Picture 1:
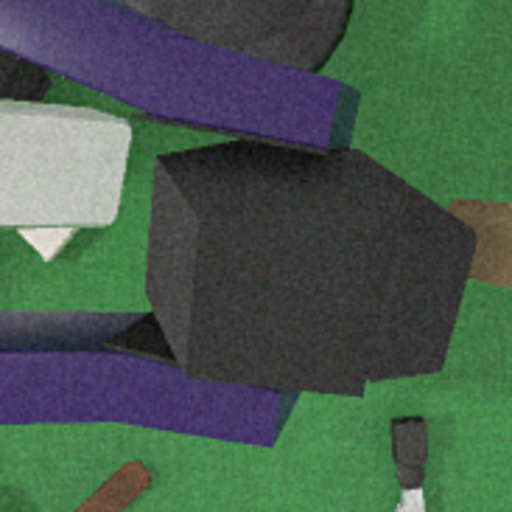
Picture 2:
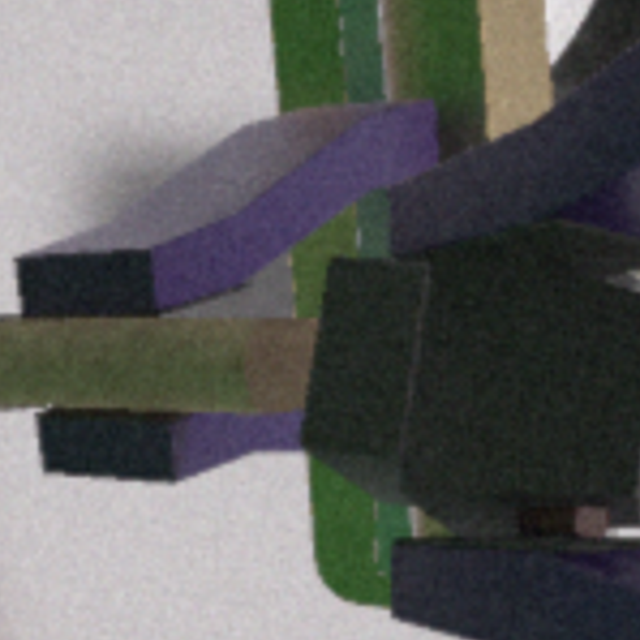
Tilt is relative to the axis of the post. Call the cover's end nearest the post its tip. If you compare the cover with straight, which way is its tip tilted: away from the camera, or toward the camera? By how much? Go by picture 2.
Toward the camera, 4.8 degrees
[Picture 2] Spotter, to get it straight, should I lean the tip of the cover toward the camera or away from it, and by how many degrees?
Away from the camera, 4.8°
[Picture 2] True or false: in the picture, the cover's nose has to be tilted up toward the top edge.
False
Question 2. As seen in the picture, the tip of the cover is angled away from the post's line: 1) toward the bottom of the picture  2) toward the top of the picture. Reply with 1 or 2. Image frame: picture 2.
2
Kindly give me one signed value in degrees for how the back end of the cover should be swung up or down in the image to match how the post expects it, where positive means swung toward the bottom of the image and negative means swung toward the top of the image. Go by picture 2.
-2.6°
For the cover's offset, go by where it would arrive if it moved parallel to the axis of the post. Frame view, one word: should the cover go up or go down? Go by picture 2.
up
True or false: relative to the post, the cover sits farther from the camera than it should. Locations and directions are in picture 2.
False
